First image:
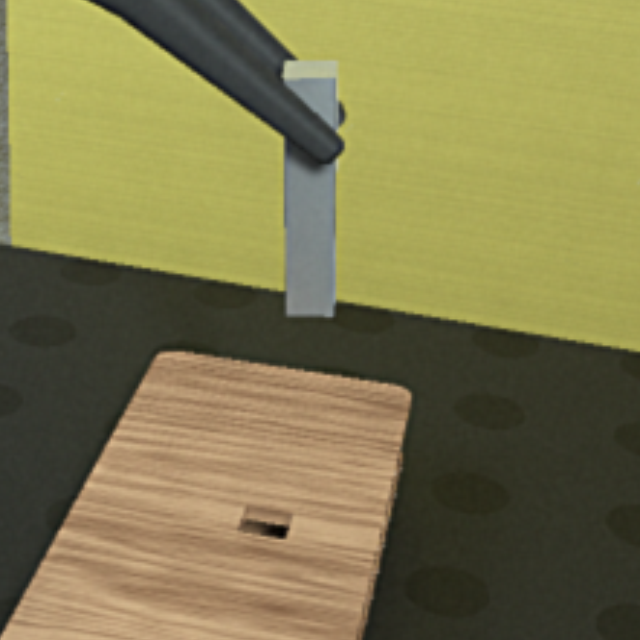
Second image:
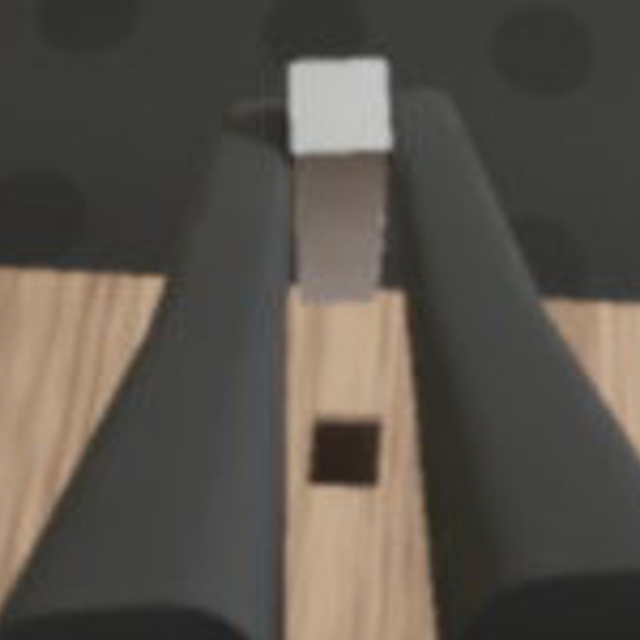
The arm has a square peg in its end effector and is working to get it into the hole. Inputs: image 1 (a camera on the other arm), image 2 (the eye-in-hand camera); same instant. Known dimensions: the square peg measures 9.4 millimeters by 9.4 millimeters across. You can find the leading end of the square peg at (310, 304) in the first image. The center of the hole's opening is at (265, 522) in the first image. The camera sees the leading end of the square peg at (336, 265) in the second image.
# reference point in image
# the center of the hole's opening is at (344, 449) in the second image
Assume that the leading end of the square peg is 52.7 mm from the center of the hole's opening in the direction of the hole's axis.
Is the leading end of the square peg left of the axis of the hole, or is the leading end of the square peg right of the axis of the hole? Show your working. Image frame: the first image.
Tip at (310, 304), hole at (265, 522)
Gap along the axis ≈ 52.7 mm
Pushed straight in, it lands at (287, 526)
Its miss has a component of 22.1 px right
Scale that way ≈ 4.68 px/mm
Offset = 22.1 / 4.68 = 4.7 mm
So: Right
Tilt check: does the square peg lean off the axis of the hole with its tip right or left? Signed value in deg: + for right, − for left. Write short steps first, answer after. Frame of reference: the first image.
Tip at (310, 304)
30 mm back along its center line: (310, 159)
If it were straight, that would be at (326, 158)
The difference has a component of 15.6 px left
At about 5.46 px/mm, that's 15.6 / 5.46 = 2.9 mm
Its tail end leans asin(2.9 / 30) = 6° that way, so its tip points right
So: 6
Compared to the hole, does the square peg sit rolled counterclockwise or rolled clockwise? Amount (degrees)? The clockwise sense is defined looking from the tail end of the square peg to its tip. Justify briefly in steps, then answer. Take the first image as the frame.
Across its tip, its midline runs from (286, 304) to (335, 304)
Matched to the hole, that would run from (287, 303) to (334, 306)
So it's rolled about 7° counterclockwise
So: 7° counterclockwise
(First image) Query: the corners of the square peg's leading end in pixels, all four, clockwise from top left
(287, 293), (335, 293), (334, 316), (285, 316)
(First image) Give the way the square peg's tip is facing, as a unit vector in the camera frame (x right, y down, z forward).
[0.04, 0.82, 0.57]
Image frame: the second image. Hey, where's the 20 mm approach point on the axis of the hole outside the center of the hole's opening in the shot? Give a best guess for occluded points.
(340, 400)
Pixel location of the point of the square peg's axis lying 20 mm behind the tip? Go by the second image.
(337, 205)
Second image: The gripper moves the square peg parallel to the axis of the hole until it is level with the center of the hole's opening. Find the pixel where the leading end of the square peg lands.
(348, 416)
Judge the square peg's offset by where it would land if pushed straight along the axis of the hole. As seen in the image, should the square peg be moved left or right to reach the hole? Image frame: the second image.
Left
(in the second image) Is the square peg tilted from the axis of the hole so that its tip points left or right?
Left
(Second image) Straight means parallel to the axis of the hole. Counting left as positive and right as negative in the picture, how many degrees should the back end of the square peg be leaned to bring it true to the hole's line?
2°
